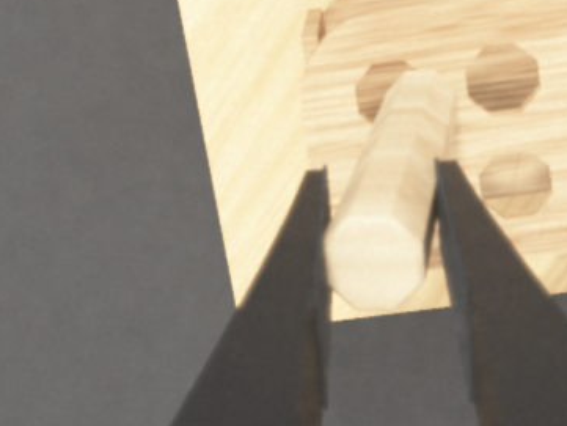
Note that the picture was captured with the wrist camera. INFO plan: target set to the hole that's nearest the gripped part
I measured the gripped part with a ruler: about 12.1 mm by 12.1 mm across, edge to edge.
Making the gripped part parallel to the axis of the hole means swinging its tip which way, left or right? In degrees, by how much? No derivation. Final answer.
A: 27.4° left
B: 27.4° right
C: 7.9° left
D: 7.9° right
C

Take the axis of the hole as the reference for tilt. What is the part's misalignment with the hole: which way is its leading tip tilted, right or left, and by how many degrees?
Right, 7.9 degrees

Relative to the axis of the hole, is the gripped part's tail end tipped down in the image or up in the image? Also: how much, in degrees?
1.1° down

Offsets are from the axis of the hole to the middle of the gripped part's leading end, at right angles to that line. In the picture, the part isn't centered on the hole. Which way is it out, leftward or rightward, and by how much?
Rightward, 5.5 mm

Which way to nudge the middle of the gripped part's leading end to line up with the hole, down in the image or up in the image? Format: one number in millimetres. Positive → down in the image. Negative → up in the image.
-0.8

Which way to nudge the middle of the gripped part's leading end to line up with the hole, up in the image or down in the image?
up
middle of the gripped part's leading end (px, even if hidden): (422, 102)
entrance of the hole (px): (392, 96)
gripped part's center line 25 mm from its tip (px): (409, 143)
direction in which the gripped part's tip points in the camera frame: [0.21, -0.27, 0.94]

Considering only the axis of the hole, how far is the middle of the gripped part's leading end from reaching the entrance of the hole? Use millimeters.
Hard to tell from nearly end-on: about 0 to 16 mm. A side view would settle it.
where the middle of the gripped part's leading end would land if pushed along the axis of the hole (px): (422, 100)
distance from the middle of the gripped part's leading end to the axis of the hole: 5.5 mm
